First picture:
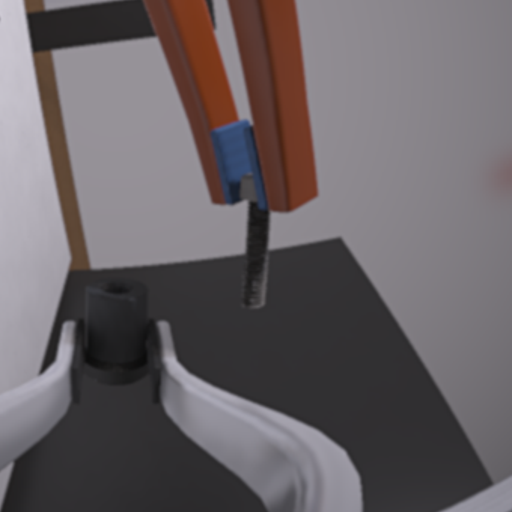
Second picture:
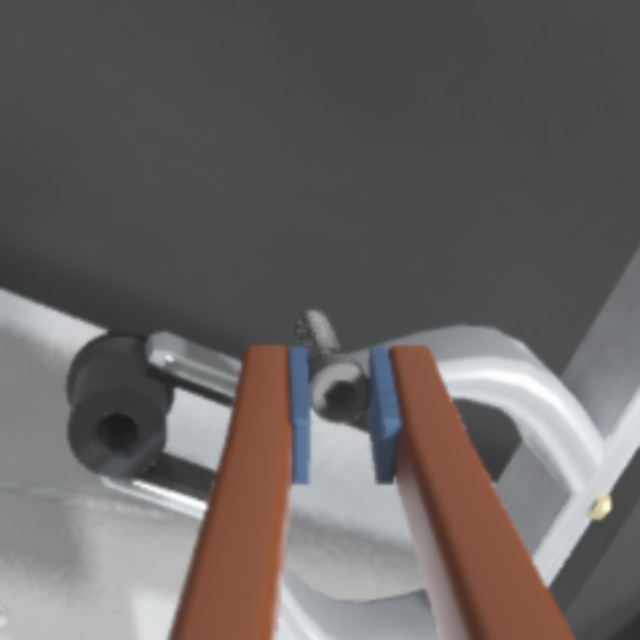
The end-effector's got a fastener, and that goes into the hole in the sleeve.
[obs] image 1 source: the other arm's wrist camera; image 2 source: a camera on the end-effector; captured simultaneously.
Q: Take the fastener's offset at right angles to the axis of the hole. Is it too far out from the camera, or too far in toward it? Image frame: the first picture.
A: Too far in toward the camera, 14.0 mm.
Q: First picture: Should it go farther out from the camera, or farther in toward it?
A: Farther out from the camera, 14.0 mm.
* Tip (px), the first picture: (252, 303)
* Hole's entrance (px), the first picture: (117, 288)
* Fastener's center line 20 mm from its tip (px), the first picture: (259, 211)
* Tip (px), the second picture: (311, 326)
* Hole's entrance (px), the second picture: (117, 434)
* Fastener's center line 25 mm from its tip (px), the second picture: (337, 389)
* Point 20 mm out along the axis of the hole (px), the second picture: (112, 493)
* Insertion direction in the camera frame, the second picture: [-0.08, -0.36, 0.93]
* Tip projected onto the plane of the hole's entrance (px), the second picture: (309, 321)
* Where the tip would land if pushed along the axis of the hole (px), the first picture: (251, 315)
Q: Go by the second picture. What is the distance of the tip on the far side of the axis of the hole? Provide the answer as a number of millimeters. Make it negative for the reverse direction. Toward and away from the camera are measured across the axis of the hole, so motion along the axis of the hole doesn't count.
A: -13.7
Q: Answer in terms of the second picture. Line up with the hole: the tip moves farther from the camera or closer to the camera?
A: Farther
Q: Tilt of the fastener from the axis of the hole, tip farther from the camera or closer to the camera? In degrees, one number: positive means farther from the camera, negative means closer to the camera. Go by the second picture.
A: 0
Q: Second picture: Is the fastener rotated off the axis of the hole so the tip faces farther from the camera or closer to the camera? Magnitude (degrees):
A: 0 degrees
